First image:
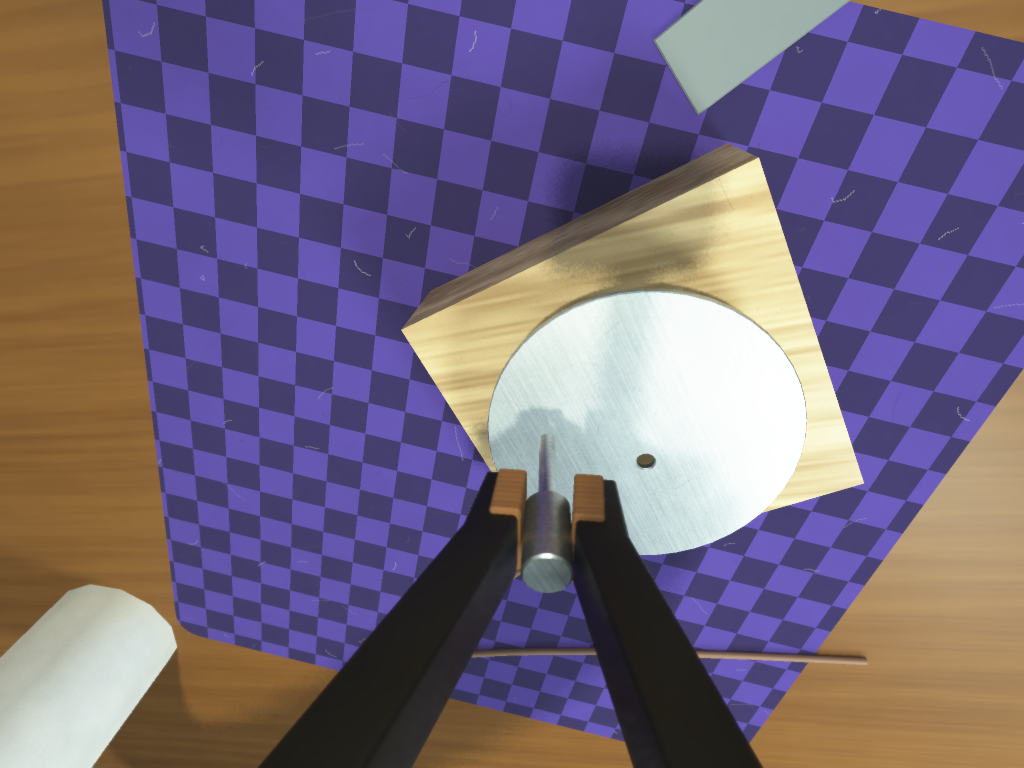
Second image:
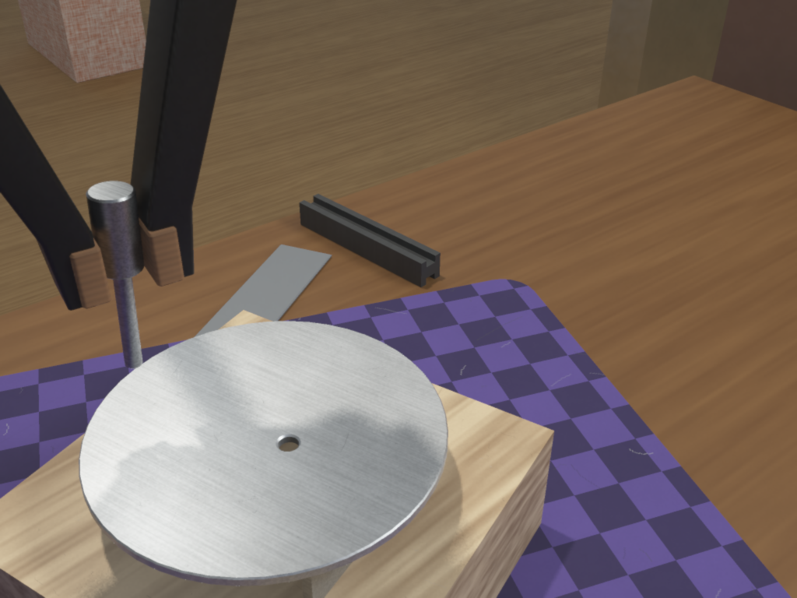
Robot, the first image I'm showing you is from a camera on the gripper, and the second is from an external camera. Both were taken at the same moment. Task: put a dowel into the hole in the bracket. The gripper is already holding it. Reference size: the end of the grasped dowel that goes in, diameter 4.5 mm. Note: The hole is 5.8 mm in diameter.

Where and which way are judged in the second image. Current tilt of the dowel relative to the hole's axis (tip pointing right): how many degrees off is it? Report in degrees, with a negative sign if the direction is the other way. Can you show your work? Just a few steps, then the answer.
Tip at [134, 364]
50 mm back along its center line: [110, 190]
If it were straight, that would be at [96, 193]
The difference has a component of 14.1 px right
At about 4.59 px/mm, that's 14.1 / 4.59 = 3.1 mm
Its tail end leans asin(3.1 / 50) = 4° that way, so its tip points left
So: -4

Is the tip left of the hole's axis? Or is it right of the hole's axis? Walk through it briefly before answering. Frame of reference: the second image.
Tip at [134, 364], hole at [288, 442]
Gap along the axis ≈ 24.6 mm
Pushed straight in, it lands at [149, 434]
Its miss has a component of 136.2 px left
Scale that way ≈ 3.74 px/mm
Offset = 136.2 / 3.74 = 36.4 mm
So: left

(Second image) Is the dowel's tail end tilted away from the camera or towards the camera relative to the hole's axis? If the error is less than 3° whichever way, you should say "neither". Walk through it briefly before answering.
Tip at [134, 364]
50 mm back along its center line: [110, 190]
If it were straight, that would be at [96, 193]
The difference has a component of 1.6 px away from the camera
At about 2.0 px/mm, that's 1.6 / 2.0 = 0.8 mm
Its tail end leans asin(0.8 / 50) = 1° that way, so its tip points towards the camera
So: neither

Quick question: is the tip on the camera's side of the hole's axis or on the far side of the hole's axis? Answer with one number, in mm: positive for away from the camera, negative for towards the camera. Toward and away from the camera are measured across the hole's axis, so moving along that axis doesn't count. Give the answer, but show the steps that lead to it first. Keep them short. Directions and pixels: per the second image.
The second image: tip at [134, 364], hole at [288, 442]
The first image: tip at [547, 439], hole at [645, 461]
Let g be the gap along the axis, d the offset away from the second image's camera, and s the offset to the right in the second image
s ≈ -36.4 mm
In the second image it looks 24.4 mm out along the axis: 0.72 g + 0.69 d + 0.07 s = 24.4
In the first image it looks -9.2 mm out along the axis: 0.58 g - 0.72 d + 0.38 s = -9.2
Solving: g = 24.6 mm, d = 13.4 mm
So: 13.4

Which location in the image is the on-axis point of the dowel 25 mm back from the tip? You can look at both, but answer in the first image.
[547, 496]

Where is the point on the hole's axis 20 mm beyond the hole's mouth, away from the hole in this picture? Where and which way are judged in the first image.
[651, 500]

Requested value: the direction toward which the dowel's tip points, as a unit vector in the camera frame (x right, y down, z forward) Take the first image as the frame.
[0.06, -0.47, 0.88]

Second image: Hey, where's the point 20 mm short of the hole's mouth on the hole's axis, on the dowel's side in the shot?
[283, 386]

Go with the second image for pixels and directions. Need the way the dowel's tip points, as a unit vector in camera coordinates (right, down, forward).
[-0.06, 0.84, 0.54]

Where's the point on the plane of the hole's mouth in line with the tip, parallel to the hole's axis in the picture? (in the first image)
[552, 396]

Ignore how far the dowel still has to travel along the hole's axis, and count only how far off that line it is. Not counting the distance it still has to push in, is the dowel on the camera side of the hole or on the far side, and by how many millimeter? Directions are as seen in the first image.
On the camera side, 25.5 mm.

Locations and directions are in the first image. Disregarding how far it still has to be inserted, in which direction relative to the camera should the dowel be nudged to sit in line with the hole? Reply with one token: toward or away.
away
